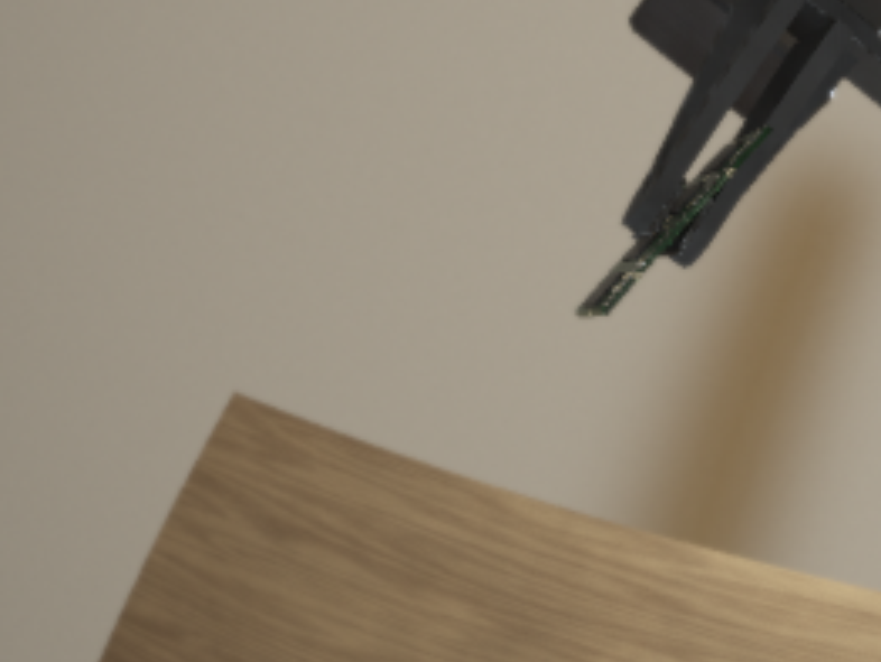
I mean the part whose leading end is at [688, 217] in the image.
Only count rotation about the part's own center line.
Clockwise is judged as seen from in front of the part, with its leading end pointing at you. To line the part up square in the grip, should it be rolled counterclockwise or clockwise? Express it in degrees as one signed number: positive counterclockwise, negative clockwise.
10
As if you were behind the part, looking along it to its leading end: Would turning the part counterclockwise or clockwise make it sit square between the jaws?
Clockwise
